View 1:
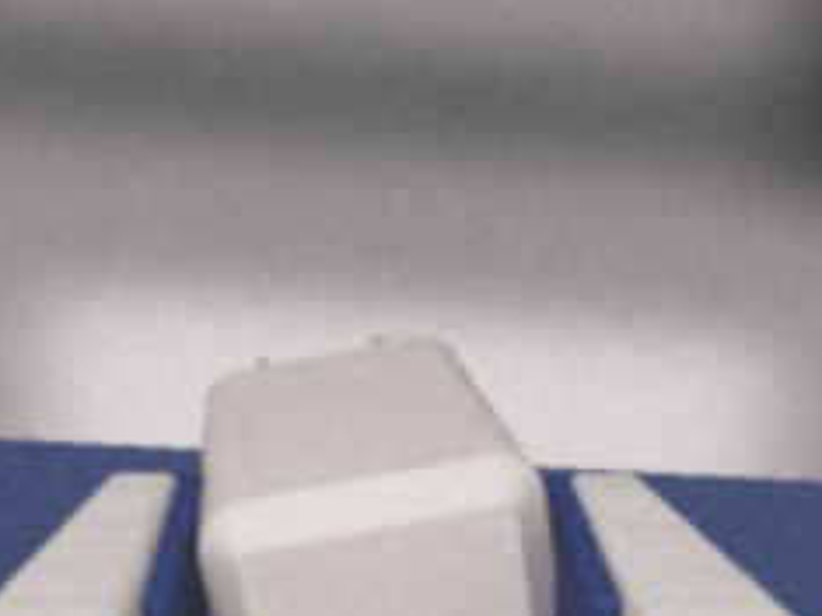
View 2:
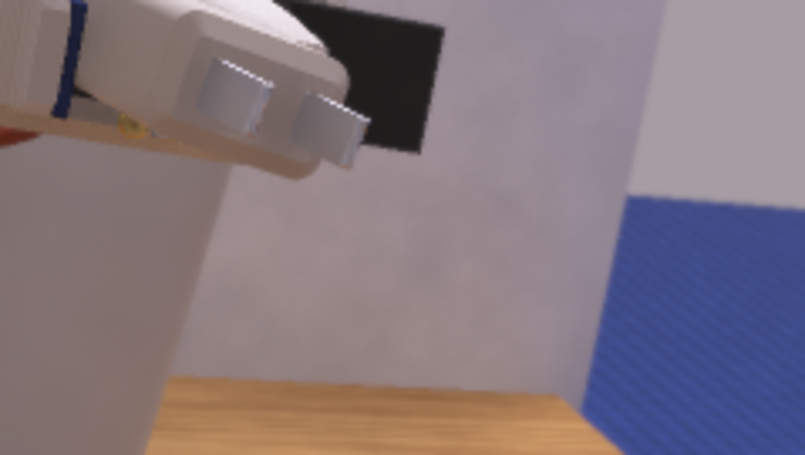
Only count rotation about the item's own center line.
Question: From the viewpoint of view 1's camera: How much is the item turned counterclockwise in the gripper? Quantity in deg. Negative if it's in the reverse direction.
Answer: 9.6
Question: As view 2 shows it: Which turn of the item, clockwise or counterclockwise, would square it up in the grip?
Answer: Counterclockwise
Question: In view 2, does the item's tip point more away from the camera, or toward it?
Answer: Toward
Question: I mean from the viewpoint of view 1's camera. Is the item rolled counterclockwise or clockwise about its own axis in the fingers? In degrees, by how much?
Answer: Counterclockwise, 9.6°
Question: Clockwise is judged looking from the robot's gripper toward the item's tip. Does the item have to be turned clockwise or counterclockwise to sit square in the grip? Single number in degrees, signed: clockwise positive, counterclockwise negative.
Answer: 9.6
